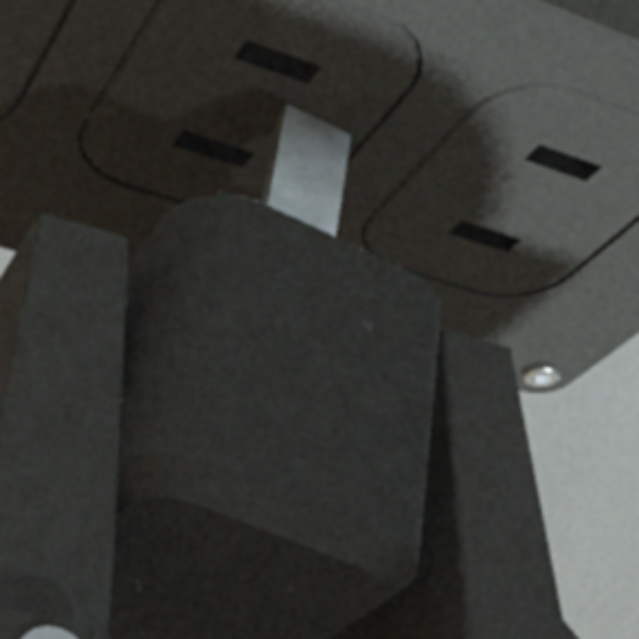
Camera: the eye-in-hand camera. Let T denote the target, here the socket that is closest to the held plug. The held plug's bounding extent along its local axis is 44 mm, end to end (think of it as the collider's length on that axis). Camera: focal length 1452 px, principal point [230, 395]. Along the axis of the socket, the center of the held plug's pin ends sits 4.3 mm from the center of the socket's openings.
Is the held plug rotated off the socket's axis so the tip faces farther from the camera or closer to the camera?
Farther

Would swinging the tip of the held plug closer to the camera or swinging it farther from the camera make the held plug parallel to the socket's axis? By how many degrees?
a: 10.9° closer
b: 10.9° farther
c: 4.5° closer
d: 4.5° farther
c

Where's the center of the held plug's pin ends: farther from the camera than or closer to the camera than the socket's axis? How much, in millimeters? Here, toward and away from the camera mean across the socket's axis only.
Farther, 2.7 mm

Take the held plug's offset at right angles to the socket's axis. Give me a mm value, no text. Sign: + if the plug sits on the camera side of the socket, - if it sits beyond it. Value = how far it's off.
-2.7

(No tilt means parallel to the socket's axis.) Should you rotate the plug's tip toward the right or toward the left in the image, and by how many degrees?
Toward the left, 8.7°

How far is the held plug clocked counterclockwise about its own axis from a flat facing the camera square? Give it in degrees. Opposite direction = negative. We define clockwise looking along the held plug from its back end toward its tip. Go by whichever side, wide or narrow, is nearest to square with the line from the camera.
-20.9
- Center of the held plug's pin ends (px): [280, 164]
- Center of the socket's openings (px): [244, 107]
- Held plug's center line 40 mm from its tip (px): [207, 557]
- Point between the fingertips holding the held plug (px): [230, 353]
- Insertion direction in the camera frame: [0.00, -0.86, 0.51]
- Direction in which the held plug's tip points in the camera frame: [0.15, -0.81, 0.56]
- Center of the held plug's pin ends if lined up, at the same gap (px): [244, 145]
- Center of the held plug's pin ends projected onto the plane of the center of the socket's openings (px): [279, 127]
